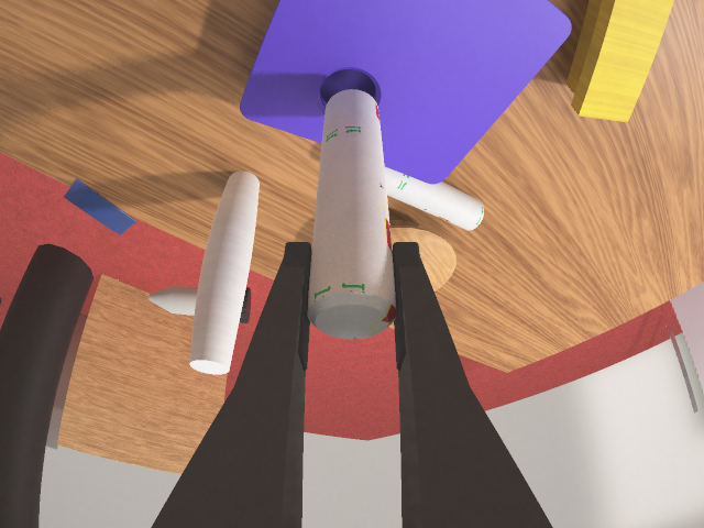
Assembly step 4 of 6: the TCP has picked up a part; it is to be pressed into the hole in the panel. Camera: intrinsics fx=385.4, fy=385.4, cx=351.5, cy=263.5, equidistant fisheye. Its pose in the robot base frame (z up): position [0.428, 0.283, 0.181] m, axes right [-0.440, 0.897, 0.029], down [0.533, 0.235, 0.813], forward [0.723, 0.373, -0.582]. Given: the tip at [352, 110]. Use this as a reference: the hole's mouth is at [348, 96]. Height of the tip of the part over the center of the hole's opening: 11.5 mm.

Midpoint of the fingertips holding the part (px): [351, 254]
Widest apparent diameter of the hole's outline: 57 px
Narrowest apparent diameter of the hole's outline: 48 px
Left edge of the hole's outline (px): [319, 97]
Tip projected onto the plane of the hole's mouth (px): [351, 96]
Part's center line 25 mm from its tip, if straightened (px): [353, 145]

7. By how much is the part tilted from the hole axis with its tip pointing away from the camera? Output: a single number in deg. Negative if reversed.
1

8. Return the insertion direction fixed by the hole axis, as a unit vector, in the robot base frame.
[0.00, 0.00, -1.00]

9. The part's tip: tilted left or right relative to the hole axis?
Right

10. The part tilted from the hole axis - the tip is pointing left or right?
Right

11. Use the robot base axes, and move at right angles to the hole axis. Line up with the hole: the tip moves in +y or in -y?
-y

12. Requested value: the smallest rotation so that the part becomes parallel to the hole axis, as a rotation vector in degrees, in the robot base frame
[-2, 0, 0]

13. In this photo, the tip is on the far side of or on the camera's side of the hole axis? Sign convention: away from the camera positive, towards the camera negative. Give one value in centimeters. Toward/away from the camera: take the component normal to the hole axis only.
0.05

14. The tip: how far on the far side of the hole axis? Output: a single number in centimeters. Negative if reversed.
0.05

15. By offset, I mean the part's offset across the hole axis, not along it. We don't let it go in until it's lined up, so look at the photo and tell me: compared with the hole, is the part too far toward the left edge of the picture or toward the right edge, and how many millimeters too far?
Toward the right edge, 1.3 mm
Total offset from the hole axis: 0.14 cm
